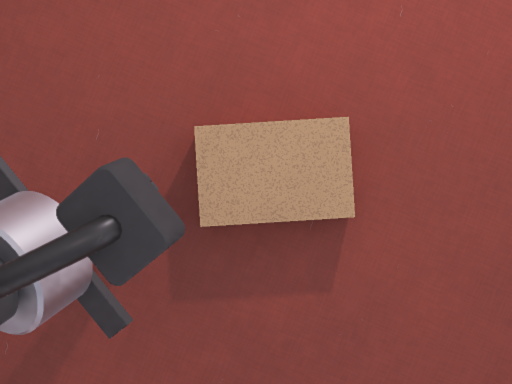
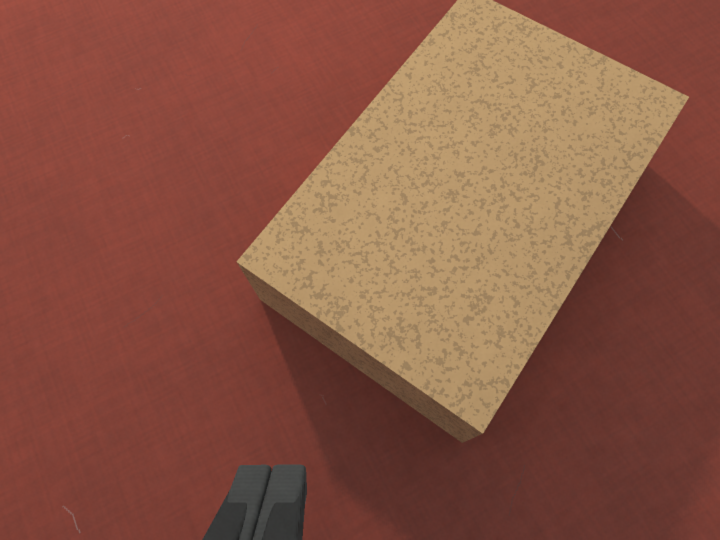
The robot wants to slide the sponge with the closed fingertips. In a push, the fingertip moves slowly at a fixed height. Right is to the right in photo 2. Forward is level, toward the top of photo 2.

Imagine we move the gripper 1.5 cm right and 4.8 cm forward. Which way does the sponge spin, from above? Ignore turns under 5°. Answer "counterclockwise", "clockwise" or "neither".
clockwise

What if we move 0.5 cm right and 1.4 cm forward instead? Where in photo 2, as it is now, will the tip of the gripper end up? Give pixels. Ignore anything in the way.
(296, 416)
